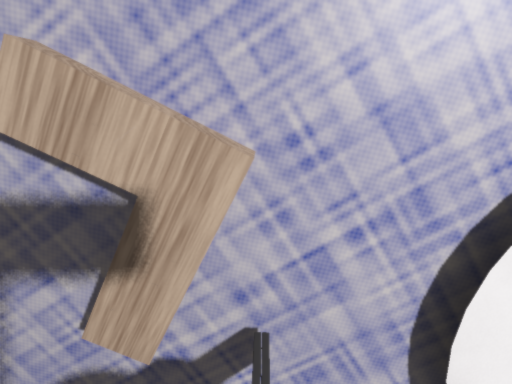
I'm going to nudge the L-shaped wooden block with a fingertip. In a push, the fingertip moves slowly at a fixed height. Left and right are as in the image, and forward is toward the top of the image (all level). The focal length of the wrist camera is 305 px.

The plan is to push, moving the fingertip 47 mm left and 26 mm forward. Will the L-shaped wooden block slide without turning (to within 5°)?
No

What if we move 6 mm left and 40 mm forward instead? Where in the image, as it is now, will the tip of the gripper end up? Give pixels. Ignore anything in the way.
[245, 266]
